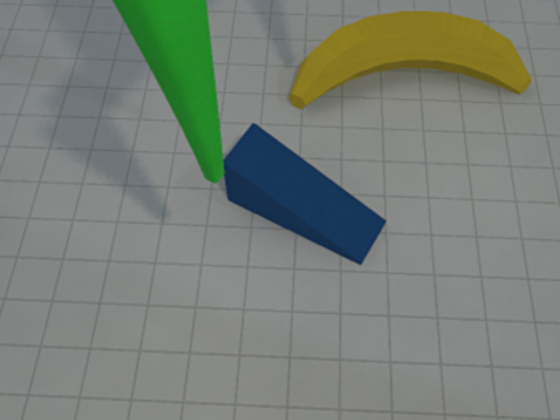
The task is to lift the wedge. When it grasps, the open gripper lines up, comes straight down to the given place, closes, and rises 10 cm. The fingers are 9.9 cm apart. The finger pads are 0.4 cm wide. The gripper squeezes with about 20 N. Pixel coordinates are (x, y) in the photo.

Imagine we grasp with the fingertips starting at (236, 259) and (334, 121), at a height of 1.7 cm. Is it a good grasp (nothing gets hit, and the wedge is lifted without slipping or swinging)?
Yes
